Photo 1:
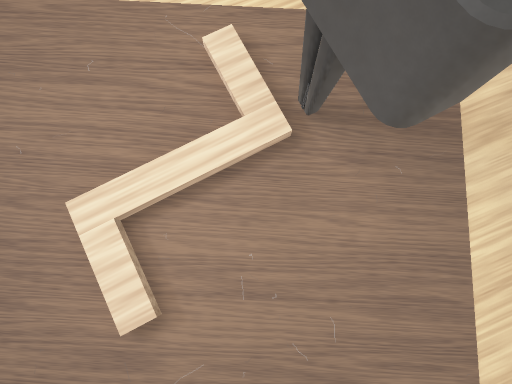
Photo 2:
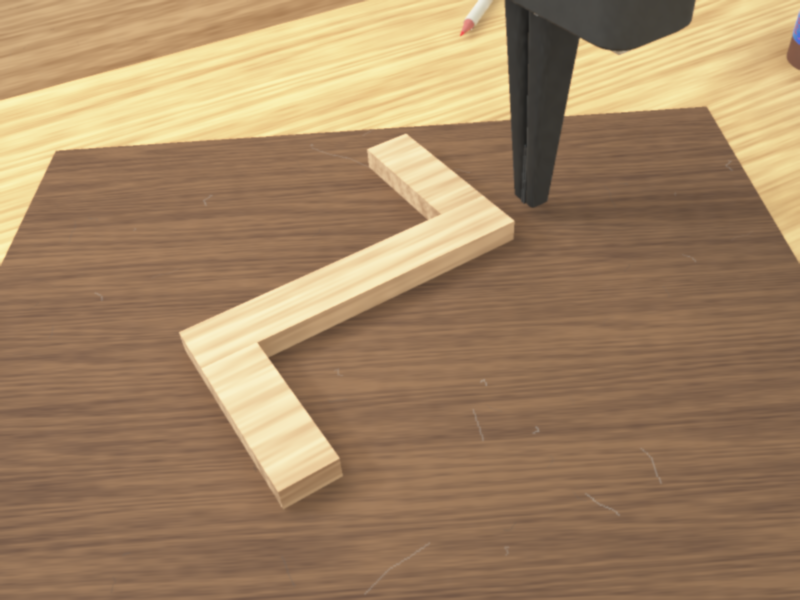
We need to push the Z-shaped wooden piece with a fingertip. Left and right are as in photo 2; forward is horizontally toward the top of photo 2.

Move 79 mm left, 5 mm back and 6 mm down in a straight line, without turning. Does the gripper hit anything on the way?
Yes.
